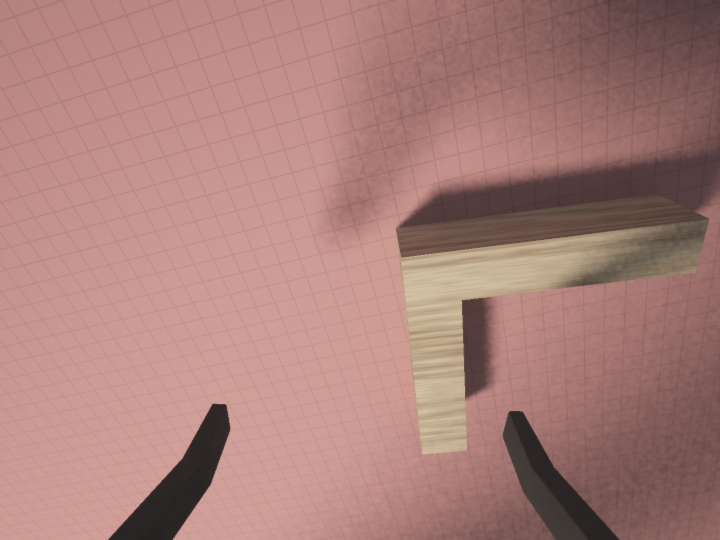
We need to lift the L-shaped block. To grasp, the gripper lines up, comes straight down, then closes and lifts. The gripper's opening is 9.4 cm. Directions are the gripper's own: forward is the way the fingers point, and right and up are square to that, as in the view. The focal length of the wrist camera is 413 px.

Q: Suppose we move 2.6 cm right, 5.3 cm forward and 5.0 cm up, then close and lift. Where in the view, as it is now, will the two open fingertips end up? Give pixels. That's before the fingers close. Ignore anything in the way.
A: (318, 224) and (554, 230)

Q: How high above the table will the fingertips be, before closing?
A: 1.7 cm

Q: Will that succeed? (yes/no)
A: no
